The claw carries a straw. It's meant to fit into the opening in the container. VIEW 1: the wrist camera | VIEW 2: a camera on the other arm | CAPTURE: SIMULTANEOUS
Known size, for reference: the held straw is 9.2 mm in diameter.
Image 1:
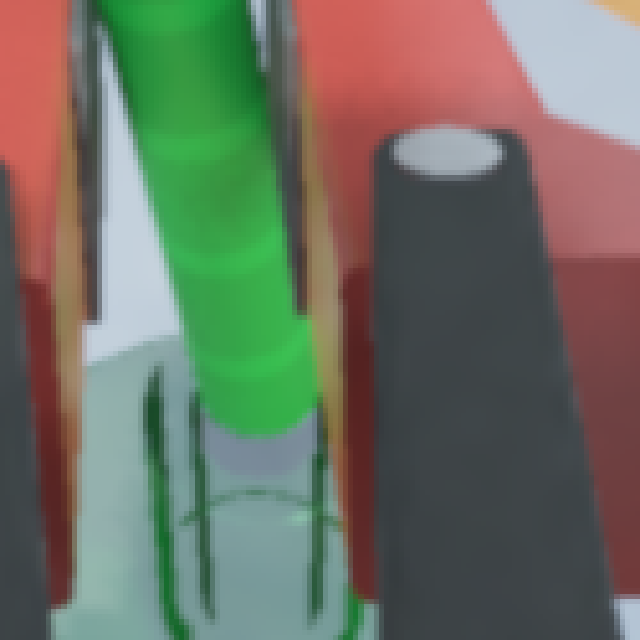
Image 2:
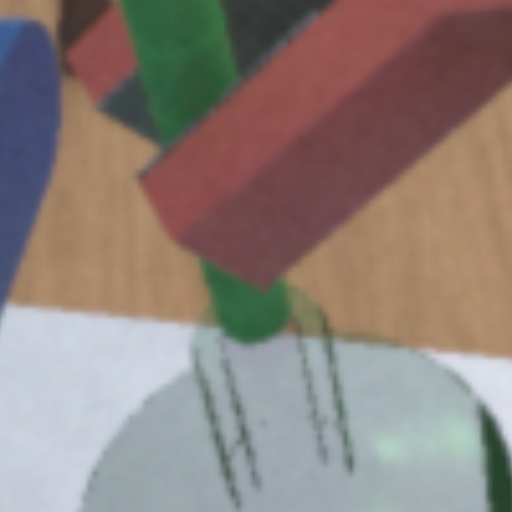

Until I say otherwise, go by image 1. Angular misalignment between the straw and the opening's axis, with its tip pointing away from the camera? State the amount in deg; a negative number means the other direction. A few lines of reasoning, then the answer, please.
If it were straight, the straw would be seen about 28° from end-on
It's seen about 31° from end-on
Its top leans 31 - 28 = 3° farther from the camera, so its tip points closer to the camera
So: -3
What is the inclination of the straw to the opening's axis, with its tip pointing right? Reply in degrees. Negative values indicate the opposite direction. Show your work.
Tip at (260, 378)
30 mm back along its center line: (202, 126)
If it were straight, that would be at (256, 142)
The difference has a component of 53.7 px left
At about 15.84 px/mm, that's 53.7 / 15.84 = 3.4 mm
Its top leans asin(3.4 / 30) = 7° that way, so its tip points right
So: 7
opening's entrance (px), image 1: (258, 412)
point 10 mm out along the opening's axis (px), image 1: (257, 344)
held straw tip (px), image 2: (254, 311)
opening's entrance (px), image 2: (259, 336)
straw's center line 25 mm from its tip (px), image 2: (224, 202)
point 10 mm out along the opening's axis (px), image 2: (248, 288)
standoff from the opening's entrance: 5.1 mm
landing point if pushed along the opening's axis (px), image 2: (259, 335)
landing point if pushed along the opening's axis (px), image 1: (260, 413)
